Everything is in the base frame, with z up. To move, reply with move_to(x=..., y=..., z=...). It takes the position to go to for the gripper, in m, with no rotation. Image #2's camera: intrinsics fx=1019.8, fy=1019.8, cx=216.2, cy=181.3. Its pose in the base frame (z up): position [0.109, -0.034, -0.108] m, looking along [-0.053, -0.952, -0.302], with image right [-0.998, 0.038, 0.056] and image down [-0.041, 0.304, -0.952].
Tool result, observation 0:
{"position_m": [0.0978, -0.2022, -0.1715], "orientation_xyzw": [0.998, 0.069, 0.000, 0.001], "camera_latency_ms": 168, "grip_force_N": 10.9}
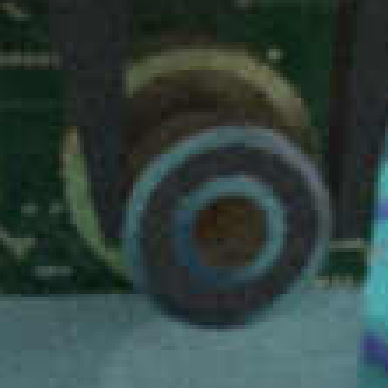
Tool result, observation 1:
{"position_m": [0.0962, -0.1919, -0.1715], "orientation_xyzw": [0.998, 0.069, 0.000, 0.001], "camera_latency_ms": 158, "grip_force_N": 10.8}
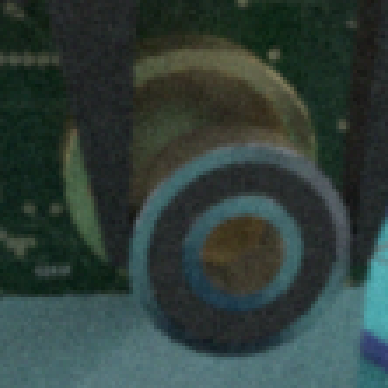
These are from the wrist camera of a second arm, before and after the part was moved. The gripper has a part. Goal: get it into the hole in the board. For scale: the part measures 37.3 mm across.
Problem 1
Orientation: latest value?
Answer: [0.998, 0.069, 0.000, 0.001]
